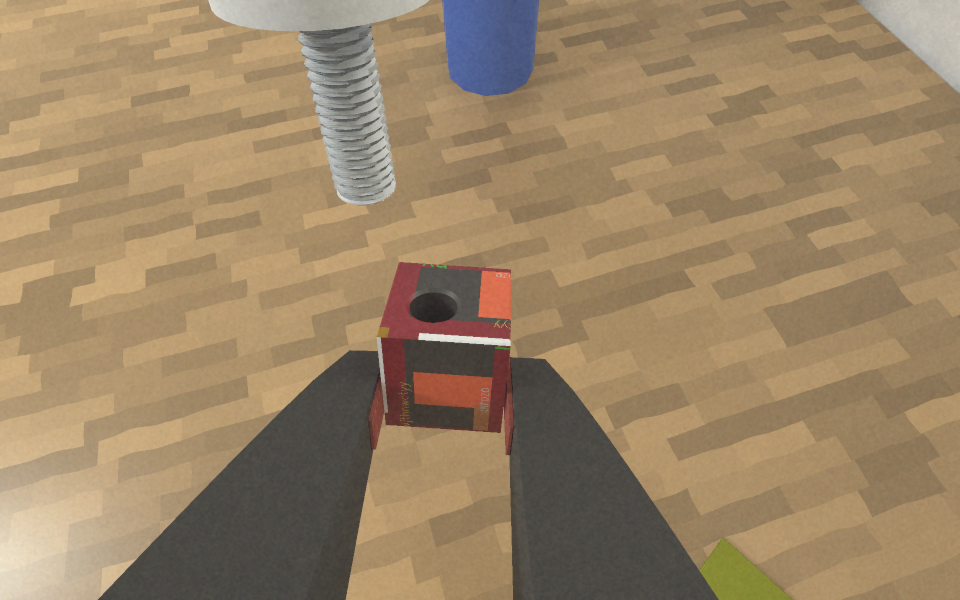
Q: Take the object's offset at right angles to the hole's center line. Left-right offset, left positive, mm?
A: 9 mm
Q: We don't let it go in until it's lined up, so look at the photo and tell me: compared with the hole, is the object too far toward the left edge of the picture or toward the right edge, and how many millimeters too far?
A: Toward the left edge, 9 mm
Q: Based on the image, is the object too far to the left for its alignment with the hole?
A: Yes
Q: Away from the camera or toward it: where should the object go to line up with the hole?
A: Away from it
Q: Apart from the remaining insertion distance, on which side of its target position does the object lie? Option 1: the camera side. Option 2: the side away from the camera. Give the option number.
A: 1
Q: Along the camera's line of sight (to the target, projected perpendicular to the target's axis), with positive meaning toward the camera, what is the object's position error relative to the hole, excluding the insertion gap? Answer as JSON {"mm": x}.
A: {"mm": 11}
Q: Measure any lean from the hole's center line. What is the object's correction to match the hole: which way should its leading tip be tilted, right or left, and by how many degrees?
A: Left, 4 degrees
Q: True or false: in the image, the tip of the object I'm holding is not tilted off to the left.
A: True
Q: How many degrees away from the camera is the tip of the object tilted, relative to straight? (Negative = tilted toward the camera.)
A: 6°
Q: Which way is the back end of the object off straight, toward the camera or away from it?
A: Toward the camera, by 6°.
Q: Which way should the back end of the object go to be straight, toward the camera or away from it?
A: Away from the camera, by 6°.
